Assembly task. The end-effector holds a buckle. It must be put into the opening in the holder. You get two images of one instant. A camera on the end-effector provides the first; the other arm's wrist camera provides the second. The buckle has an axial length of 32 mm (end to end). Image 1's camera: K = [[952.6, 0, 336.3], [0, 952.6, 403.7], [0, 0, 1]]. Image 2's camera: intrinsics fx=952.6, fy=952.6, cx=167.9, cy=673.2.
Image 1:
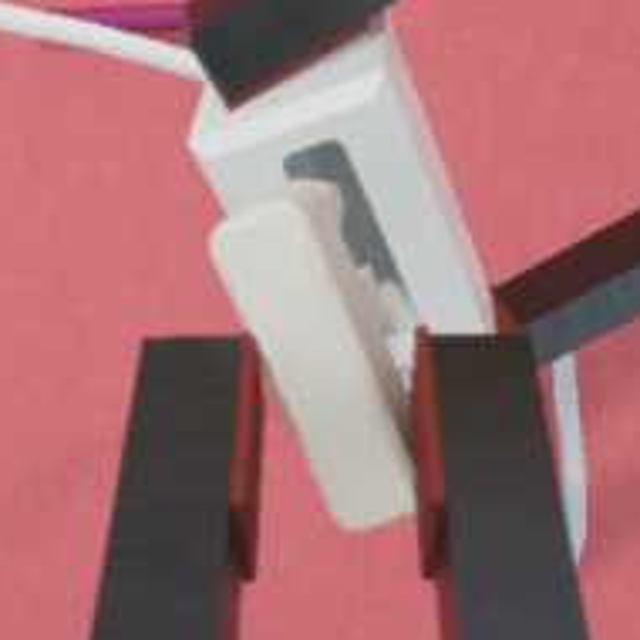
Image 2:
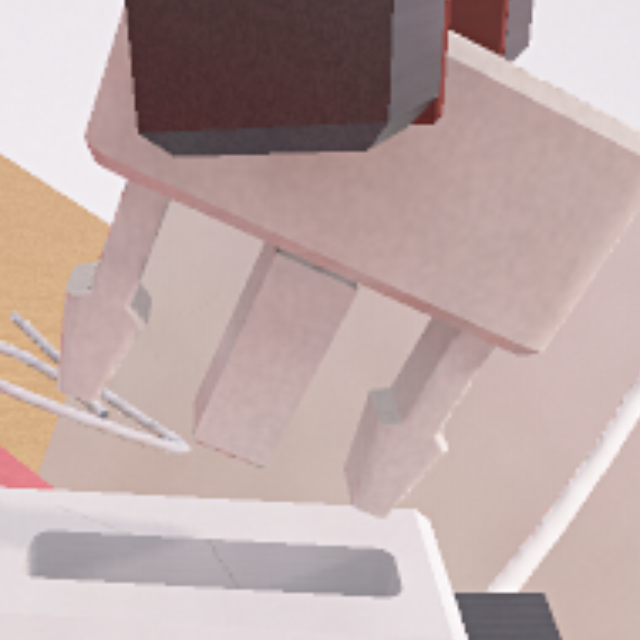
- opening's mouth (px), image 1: (356, 249)
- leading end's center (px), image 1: (352, 296)
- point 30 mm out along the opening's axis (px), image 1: (350, 386)
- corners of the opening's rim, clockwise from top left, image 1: (277, 158), (340, 135), (424, 328), (369, 344)
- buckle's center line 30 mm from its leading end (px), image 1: (321, 373)
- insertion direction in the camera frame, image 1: [0.04, -0.68, 0.73]
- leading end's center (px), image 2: (226, 437)
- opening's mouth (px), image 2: (211, 562)
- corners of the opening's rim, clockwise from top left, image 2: (36, 529), (392, 548), (405, 598), (17, 576)
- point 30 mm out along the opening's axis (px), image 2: (231, 212)
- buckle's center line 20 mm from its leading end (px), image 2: (339, 204)
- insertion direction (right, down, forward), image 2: [-0.02, 0.81, 0.59]
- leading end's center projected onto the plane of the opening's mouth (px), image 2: (219, 563)
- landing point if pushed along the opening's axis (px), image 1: (355, 244)

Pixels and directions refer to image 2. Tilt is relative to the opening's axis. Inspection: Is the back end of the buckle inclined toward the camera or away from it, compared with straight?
The back end is inclined 3° toward the camera.

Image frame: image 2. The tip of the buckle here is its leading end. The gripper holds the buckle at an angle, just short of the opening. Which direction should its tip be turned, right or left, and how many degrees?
Right, 21 degrees

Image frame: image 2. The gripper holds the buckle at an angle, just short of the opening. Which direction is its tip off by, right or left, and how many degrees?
Left, 21 degrees

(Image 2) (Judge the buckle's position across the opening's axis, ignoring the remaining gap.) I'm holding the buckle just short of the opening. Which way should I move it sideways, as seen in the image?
Left.

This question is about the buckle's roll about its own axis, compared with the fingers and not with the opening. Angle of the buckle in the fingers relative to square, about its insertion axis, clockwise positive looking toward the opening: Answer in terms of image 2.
-22°

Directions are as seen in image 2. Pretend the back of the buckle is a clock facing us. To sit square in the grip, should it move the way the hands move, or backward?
It should move the way the hands move, 22°.

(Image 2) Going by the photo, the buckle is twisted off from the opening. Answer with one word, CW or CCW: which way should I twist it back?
CW

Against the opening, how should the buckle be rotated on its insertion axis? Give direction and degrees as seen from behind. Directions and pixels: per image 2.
Clockwise 2°
